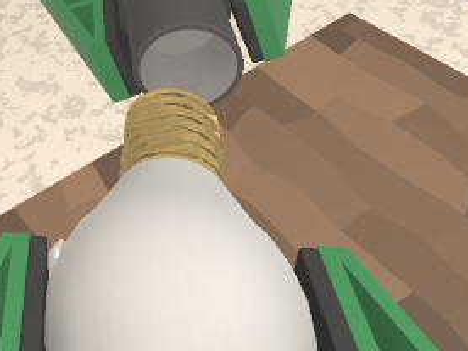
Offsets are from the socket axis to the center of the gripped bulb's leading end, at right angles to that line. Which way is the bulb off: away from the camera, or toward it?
away
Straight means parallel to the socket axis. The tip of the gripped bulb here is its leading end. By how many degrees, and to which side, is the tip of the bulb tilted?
7° to the right
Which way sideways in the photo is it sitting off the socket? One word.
left
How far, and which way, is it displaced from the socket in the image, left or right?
5.0 mm left
